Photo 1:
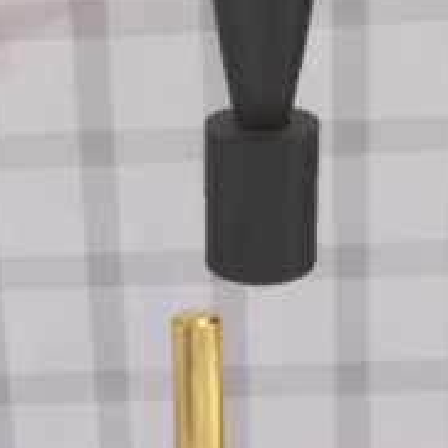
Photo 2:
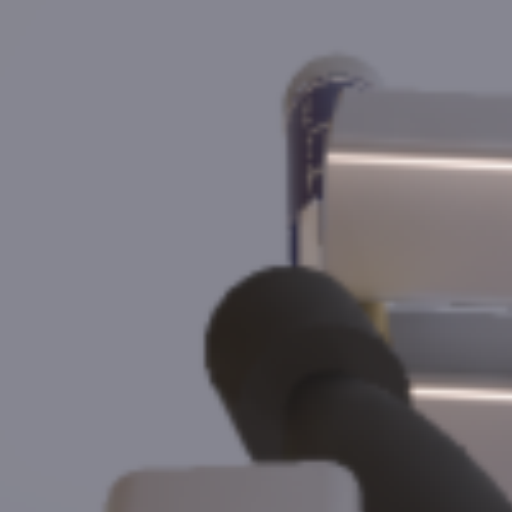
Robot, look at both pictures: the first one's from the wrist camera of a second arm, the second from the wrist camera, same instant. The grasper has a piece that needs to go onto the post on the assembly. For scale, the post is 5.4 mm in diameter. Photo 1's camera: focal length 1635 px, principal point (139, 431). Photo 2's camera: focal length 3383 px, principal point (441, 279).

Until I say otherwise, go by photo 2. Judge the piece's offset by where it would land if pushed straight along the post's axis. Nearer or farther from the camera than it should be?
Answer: nearer
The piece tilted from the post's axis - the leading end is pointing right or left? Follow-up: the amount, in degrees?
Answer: 9° left
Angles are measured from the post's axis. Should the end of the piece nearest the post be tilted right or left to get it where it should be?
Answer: right
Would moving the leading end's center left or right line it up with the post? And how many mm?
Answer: 5.5 mm right
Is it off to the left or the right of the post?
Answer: left
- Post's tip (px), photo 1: (195, 314)
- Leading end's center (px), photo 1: (260, 263)
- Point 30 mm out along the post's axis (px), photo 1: (187, 27)
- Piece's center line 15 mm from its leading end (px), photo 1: (261, 132)
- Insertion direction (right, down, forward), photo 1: [0.04, 0.94, 0.34]
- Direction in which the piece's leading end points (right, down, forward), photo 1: [0.03, 0.87, 0.49]
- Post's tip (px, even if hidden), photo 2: (364, 430)
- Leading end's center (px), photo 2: (285, 344)
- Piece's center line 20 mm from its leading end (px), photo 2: (336, 427)
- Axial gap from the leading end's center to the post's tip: 3.7 mm
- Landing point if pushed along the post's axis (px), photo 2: (285, 330)
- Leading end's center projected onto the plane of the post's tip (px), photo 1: (261, 296)
